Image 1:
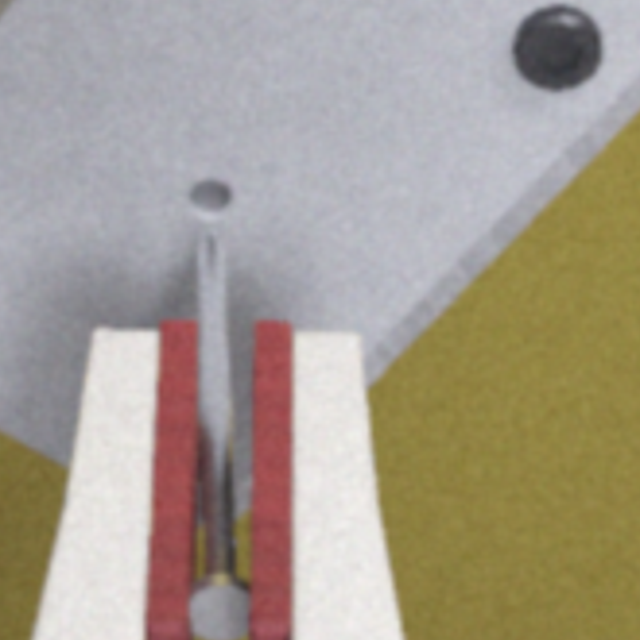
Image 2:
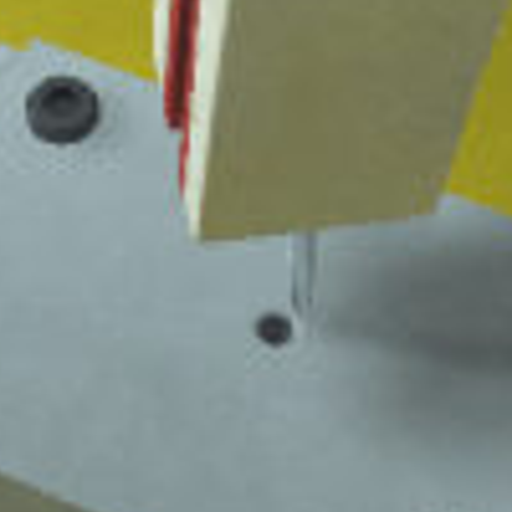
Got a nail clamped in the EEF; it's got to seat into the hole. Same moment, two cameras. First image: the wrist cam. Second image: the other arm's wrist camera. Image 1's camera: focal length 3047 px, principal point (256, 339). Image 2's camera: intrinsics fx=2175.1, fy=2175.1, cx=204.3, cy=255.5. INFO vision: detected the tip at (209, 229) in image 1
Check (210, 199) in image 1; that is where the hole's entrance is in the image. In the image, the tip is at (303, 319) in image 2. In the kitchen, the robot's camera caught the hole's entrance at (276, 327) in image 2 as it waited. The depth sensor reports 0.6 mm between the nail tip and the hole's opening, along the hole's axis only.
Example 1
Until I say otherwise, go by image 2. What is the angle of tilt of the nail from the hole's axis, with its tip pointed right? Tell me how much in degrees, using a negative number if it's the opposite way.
1.7
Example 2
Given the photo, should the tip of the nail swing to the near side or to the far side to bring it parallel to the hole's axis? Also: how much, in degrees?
1.8° to the far side
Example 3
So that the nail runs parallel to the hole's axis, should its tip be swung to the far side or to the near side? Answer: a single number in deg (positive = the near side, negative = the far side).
-1.8
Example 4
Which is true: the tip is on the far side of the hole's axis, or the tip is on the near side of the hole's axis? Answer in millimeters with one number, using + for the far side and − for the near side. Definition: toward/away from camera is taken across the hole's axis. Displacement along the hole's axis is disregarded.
0.4
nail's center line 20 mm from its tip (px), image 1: (215, 417)
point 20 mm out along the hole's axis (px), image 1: (203, 392)
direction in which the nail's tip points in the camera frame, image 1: [-0.03, -0.58, 0.81]
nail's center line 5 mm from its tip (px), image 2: (301, 279)
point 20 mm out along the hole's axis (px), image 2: (277, 165)
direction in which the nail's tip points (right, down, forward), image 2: [0.05, 0.56, 0.83]
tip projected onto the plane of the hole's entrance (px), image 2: (303, 323)
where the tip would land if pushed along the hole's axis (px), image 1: (210, 223)
